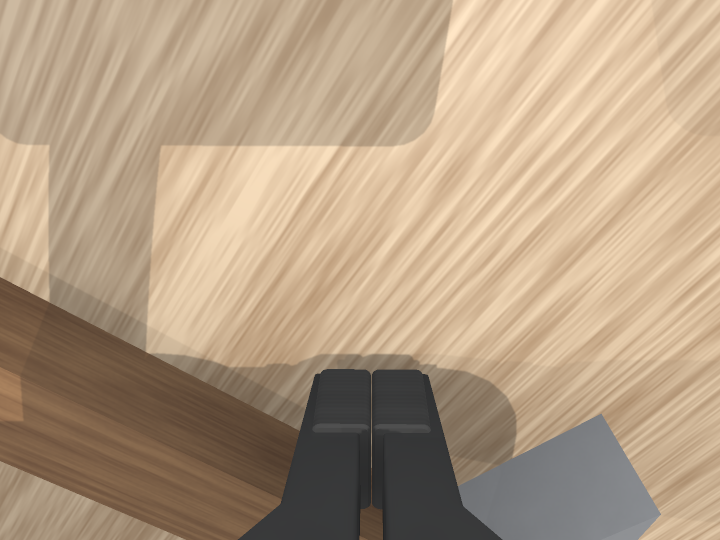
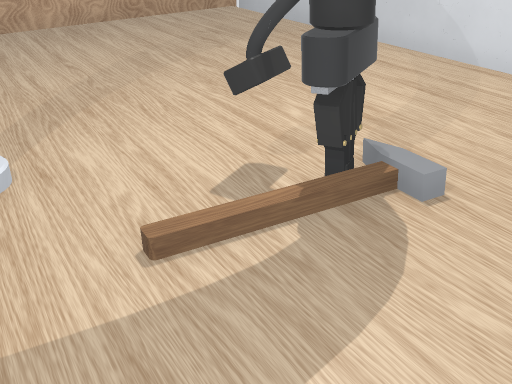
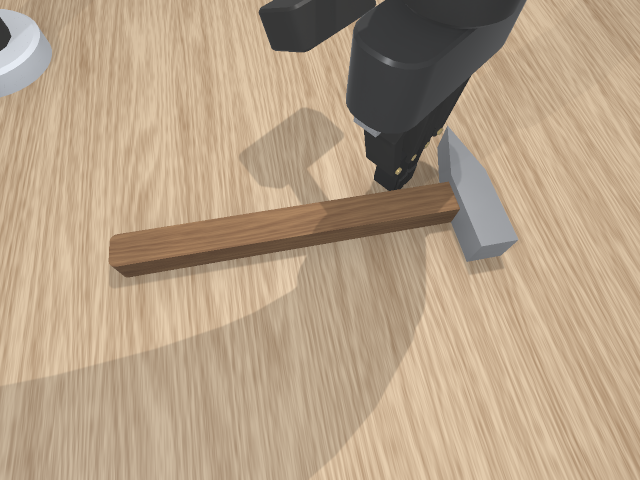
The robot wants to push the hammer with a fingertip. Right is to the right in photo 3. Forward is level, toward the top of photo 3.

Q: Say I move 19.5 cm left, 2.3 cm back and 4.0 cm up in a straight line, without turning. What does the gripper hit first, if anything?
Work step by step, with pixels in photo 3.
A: Path of the gripper's tip: (392, 177) to (88, 165)
Height above the table: 0.5 cm to 4.5 cm
Nothing is in the way.
Answer: Nothing
